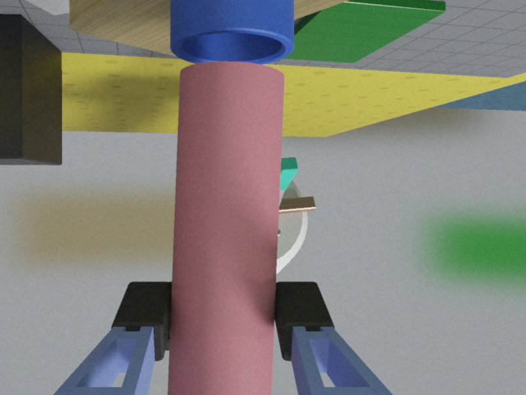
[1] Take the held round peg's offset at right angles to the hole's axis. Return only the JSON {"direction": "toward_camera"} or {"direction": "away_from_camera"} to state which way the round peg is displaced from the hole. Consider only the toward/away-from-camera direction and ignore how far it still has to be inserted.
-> {"direction": "toward_camera"}
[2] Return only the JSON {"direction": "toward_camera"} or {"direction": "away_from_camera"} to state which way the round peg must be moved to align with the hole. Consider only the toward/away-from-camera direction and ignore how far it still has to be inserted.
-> {"direction": "away_from_camera"}
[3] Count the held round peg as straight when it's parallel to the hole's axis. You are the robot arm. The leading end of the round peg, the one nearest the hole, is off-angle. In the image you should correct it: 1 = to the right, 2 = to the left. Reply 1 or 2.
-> 2
